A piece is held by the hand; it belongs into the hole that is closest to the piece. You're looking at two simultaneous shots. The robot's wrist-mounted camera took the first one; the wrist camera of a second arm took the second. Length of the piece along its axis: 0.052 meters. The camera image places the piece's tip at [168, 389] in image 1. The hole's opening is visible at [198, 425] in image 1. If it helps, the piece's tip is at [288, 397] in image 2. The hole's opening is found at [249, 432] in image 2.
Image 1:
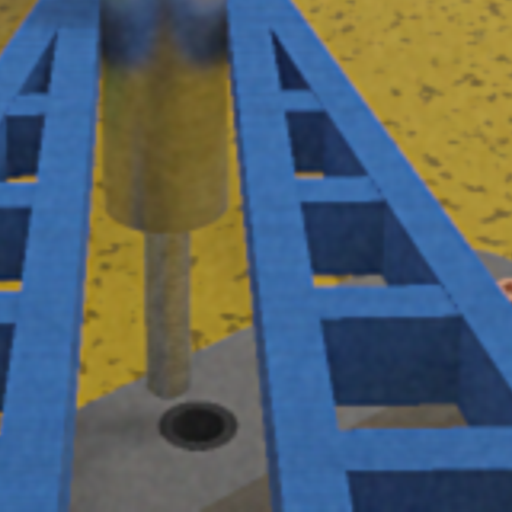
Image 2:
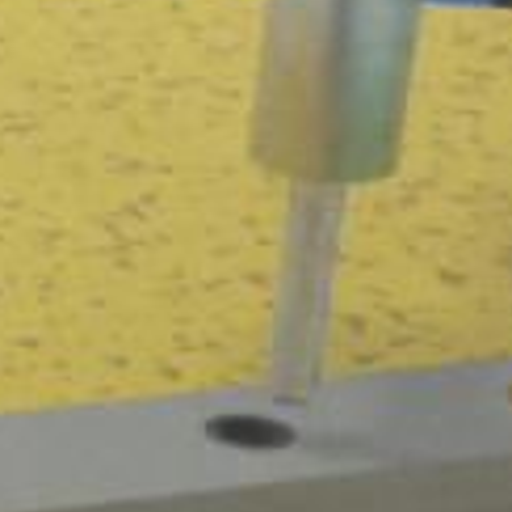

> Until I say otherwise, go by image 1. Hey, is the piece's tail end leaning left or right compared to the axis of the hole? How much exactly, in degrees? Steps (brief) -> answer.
Tip at [168, 389]
30 mm back along its center line: [164, 70]
If it were straight, that would be at [164, 70]
The difference has a component of 0.0 px left
At about 12.04 px/mm, that's 0.0 / 12.04 = 0.0 mm
Its tail end leans asin(0.0 / 30) = 0° that way
Final answer: 0°

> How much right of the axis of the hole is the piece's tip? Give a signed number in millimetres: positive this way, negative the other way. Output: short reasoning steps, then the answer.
Tip at [168, 389], hole at [198, 425]
Gap along the axis ≈ 3.3 mm
Pushed straight in, it lands at [169, 422]
Its miss has a component of 29.0 px left
Scale that way ≈ 11.43 px/mm
Offset = 29.0 / 11.43 = 2.5 mm
Final answer: -2.5

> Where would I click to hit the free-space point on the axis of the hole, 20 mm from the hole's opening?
[196, 218]

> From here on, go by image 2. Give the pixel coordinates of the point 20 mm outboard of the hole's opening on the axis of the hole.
[284, 172]

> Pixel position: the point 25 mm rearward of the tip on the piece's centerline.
[335, 63]

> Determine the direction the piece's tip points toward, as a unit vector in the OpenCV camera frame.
[-0.04, 0.89, 0.45]

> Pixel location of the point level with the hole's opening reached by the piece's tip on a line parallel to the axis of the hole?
[282, 439]

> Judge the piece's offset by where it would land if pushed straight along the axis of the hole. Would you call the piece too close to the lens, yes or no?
Yes
